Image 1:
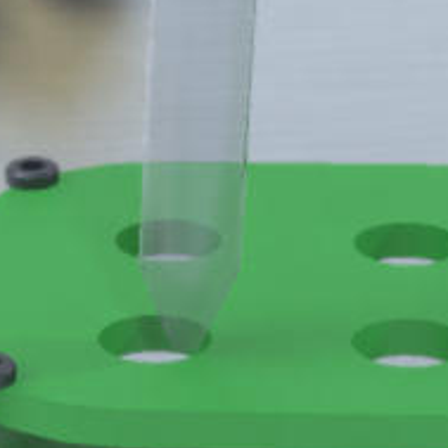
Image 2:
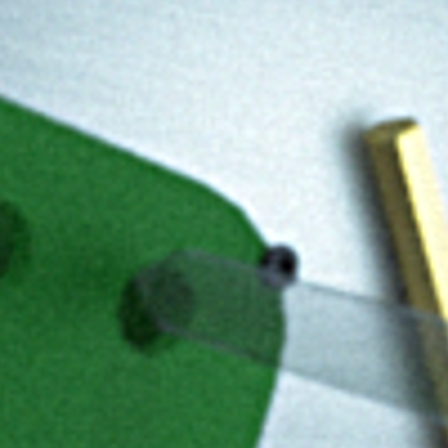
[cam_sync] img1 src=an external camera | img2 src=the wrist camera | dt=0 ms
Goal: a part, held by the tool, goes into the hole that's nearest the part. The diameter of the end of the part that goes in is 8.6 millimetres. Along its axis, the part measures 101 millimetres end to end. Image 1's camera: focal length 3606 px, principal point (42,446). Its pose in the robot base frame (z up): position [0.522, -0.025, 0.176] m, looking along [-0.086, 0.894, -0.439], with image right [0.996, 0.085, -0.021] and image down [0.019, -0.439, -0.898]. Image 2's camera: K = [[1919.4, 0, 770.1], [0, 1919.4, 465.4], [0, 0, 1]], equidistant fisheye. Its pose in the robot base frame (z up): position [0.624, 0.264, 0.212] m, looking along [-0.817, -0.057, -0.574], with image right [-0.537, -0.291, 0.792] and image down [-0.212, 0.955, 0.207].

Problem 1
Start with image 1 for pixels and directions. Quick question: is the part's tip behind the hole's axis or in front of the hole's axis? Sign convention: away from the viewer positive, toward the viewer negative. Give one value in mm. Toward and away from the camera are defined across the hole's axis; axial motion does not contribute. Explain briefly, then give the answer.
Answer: Image 1: tip at (184,348), hole at (154,338)
Image 2: tip at (144,280), hole at (156,309)
Let g be the gap along the axis, d the offset away from image 1's camera, and s the offset to the right in image 1
s ≈ 2.6 mm
In image 1 it looks -0.9 mm out along the axis: 0.91 g + 0.41 d = -0.9
In image 2 it looks -2.6 mm across the axis (down is positive): 1.0 d - 0.01 s = -2.6
Solving: g = 0.2 mm, d = -2.6 mm
Answer: -2.6
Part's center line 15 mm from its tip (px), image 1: (194,182)
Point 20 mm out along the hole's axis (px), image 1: (153,119)
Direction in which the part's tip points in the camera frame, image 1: [-0.04, 0.91, 0.41]
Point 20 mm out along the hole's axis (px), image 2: (273,340)
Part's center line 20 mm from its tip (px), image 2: (251,312)
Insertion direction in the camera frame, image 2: [-0.79, -0.21, 0.57]
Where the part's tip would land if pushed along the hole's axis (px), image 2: (143,280)
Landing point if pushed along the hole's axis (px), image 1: (184,350)

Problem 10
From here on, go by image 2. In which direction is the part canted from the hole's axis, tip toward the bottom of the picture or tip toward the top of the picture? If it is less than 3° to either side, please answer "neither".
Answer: neither

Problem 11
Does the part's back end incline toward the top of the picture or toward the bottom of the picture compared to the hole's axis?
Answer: Down
